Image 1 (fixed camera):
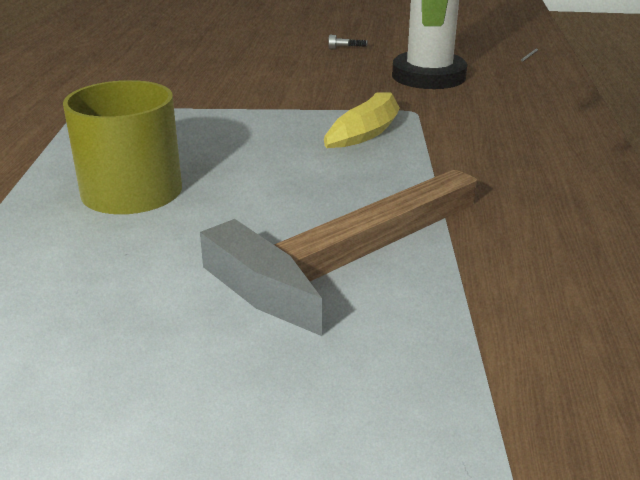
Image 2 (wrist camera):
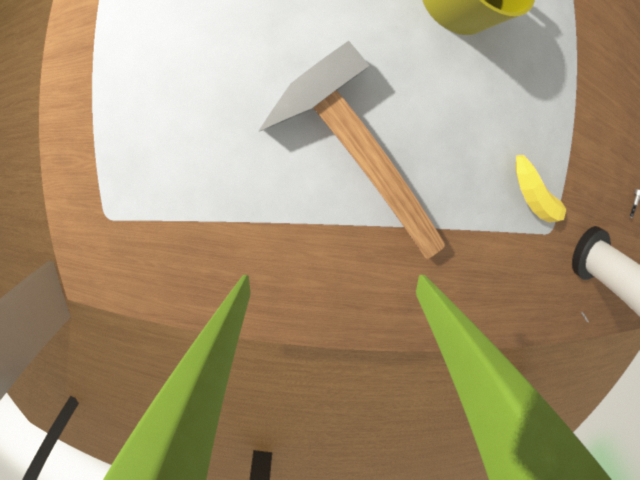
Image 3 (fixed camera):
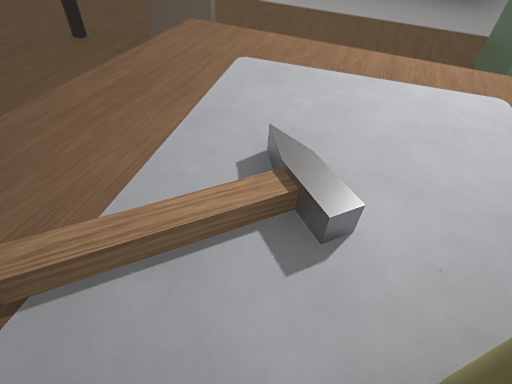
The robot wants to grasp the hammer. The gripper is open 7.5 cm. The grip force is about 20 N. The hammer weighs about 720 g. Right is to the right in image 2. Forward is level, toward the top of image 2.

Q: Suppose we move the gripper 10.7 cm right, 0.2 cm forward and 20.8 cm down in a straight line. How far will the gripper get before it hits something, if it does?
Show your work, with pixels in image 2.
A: Path of the gripper's tip: (335, 285) to (415, 182)
Height above the table: 19.2 cm to -1.7 cm
After 19.2 cm, a finger hits the hammer at (374, 184).
Answer: About 19.2 cm
